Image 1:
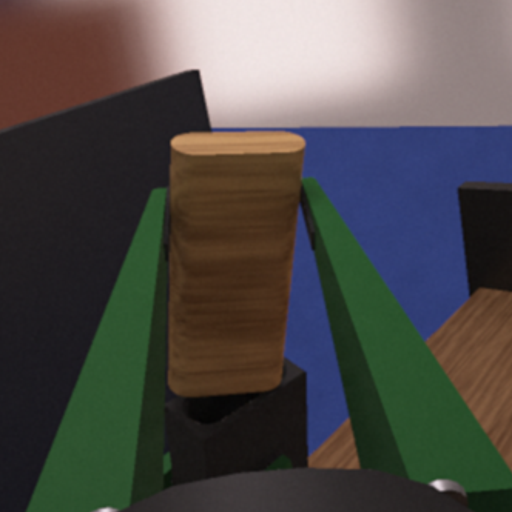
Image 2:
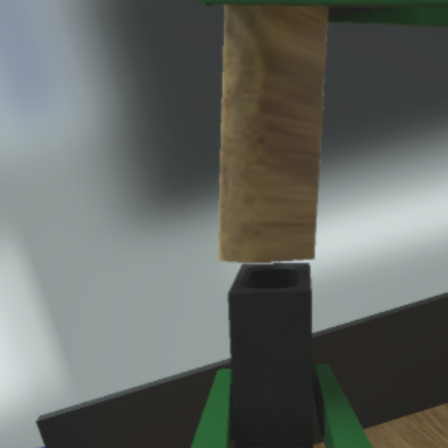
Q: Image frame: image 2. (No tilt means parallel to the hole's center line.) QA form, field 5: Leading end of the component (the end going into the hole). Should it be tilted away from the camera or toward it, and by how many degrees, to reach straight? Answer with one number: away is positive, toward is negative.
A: 5°

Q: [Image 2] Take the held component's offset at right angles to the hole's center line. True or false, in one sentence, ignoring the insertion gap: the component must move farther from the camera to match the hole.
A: True, it must move farther from the camera.

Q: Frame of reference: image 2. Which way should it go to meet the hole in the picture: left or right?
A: Right

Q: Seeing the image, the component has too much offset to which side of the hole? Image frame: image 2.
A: The left

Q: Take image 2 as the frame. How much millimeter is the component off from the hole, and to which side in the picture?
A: 0.9 mm to the left

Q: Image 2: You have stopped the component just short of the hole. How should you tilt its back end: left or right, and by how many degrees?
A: Left, 4°

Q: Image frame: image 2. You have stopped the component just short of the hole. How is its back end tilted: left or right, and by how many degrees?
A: Right, 4°
